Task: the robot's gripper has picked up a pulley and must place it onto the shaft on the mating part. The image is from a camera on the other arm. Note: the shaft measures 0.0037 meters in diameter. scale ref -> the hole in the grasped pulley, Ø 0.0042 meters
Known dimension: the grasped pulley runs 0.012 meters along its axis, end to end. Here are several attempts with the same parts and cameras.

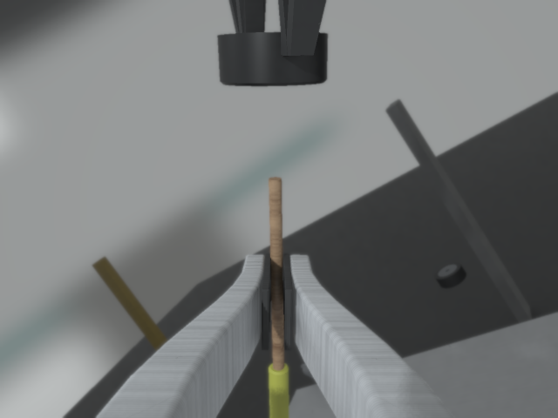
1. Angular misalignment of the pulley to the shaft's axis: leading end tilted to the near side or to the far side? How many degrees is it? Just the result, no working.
0 degrees

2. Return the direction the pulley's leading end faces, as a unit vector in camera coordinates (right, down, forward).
[0.02, 0.95, 0.32]

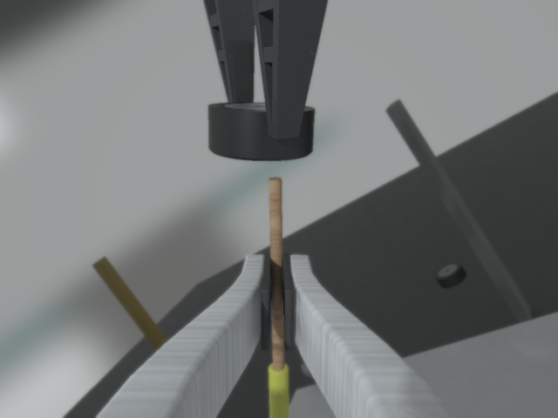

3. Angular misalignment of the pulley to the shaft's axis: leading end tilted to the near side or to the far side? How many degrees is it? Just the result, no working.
1 degree to the near side

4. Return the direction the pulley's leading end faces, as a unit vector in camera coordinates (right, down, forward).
[-0.03, 0.95, 0.30]

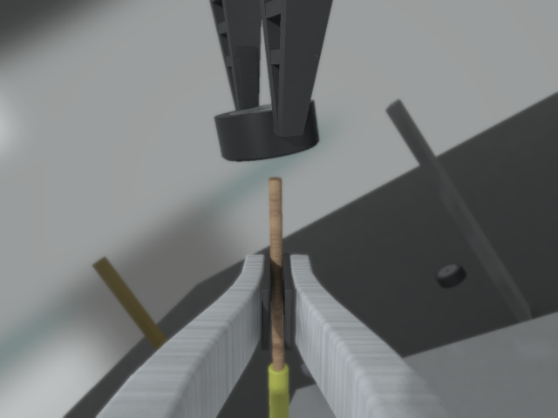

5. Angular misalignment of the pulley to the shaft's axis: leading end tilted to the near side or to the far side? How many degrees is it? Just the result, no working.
2 degrees to the near side

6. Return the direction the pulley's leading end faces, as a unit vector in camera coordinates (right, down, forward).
[0.16, 0.95, 0.28]

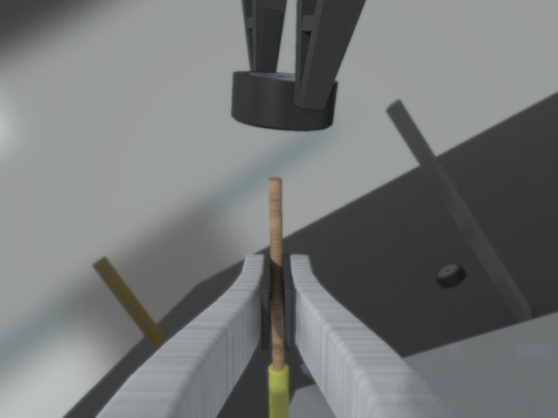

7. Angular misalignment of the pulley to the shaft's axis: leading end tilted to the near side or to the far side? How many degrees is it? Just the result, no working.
2 degrees to the far side

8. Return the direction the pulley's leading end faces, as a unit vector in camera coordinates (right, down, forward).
[-0.08, 0.93, 0.35]

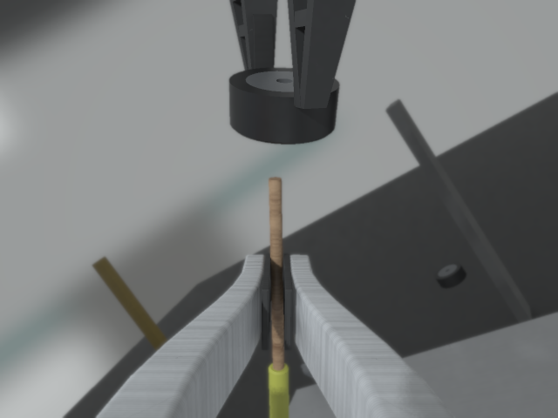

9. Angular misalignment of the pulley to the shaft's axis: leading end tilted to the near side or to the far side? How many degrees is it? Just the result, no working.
12 degrees to the far side

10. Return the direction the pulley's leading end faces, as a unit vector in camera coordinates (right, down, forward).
[-0.04, 0.86, 0.51]

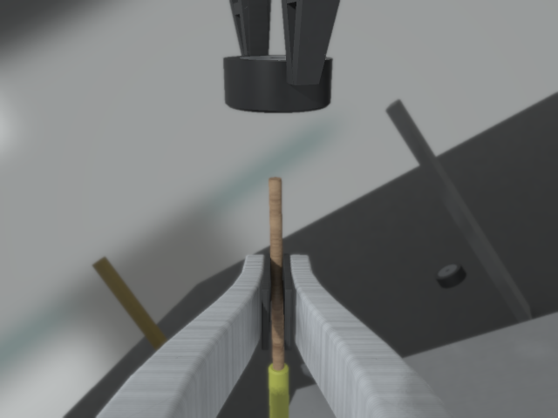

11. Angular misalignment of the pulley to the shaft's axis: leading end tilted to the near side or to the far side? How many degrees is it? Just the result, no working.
3 degrees to the far side

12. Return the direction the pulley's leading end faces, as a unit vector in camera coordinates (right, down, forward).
[0.00, 0.93, 0.37]

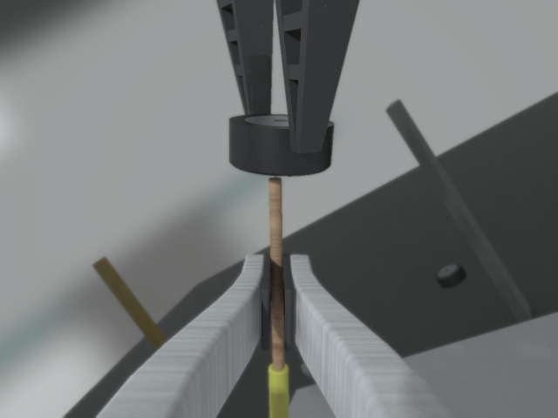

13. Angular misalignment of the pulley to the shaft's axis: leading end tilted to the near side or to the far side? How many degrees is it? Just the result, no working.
0 degrees

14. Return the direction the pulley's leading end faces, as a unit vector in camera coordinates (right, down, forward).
[-0.04, 0.95, 0.32]

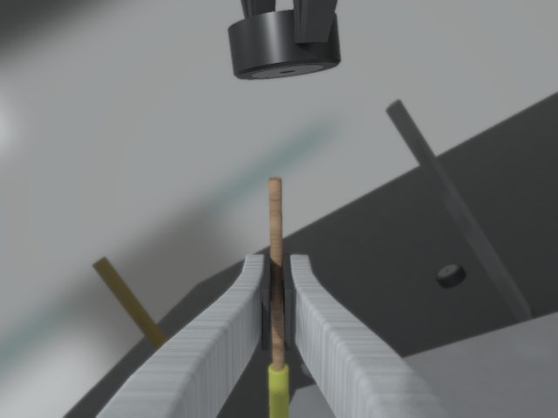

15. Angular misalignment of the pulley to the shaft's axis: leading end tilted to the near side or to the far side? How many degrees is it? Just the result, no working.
8 degrees to the near side

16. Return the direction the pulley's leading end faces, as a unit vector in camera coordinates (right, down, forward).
[0.12, 0.98, 0.18]
